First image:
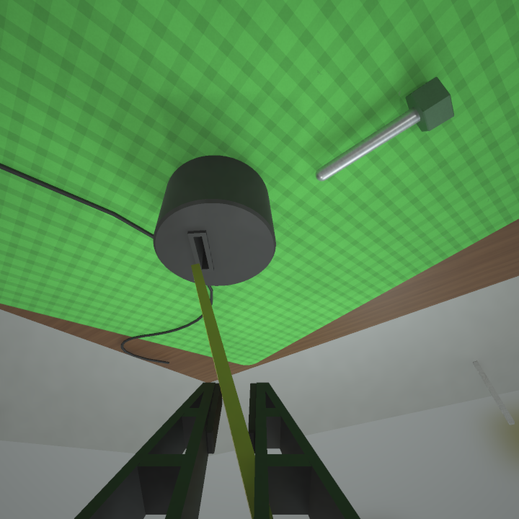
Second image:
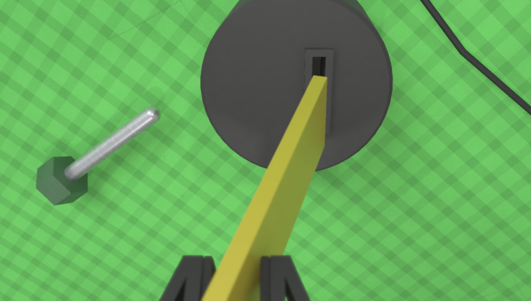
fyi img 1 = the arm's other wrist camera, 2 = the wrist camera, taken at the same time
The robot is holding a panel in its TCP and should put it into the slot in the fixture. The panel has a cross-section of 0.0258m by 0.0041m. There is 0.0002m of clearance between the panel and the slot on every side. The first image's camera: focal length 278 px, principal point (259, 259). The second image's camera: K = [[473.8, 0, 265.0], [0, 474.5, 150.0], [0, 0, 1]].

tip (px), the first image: (199, 284)
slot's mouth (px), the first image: (201, 253)
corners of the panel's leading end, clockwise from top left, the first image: (190, 264), (199, 263), (207, 302), (199, 304)
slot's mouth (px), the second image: (317, 93)
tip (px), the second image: (319, 112)
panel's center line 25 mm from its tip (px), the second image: (297, 164)
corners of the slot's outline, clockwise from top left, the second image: (312, 56), (325, 56), (322, 128), (310, 127)
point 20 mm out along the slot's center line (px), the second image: (319, 115)
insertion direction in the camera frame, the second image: [0.07, -0.45, 0.89]
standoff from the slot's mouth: 20.4 mm
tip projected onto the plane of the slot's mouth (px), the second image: (317, 90)
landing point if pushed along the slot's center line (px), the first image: (202, 255)

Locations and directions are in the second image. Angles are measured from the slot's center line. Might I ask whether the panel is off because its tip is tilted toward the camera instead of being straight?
Yes

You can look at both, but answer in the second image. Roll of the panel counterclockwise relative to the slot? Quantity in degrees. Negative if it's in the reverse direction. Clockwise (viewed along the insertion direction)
-0.7

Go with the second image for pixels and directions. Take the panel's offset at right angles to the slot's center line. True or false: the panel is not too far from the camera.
True

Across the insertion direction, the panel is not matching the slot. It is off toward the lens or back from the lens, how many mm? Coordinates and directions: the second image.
Toward the lens, 1.3 mm.

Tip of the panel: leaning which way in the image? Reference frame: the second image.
Right
